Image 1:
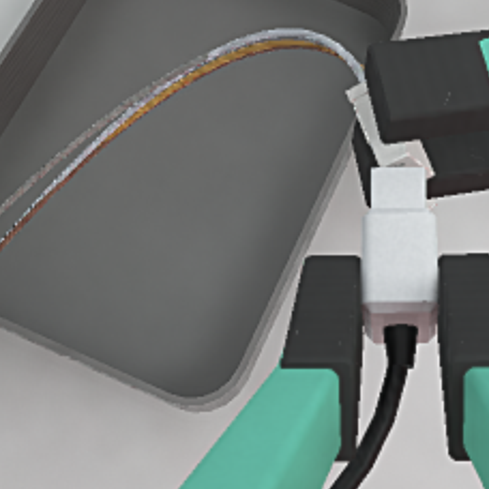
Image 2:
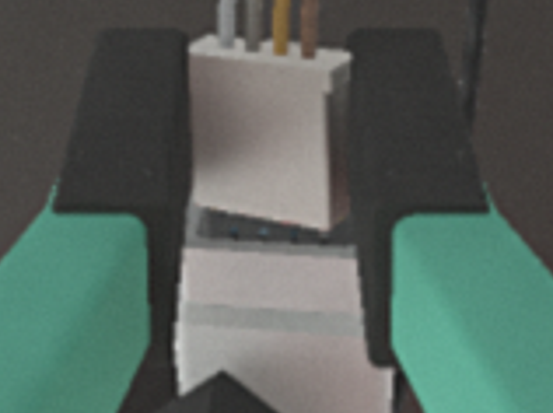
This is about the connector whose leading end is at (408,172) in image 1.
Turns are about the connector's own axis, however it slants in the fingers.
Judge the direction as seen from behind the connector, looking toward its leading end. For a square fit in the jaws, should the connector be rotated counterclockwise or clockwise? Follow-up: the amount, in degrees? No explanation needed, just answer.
29.6° counterclockwise
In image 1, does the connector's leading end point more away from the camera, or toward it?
Toward
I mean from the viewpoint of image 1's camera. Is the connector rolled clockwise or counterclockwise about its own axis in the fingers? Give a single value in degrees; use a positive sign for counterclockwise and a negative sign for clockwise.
29.6
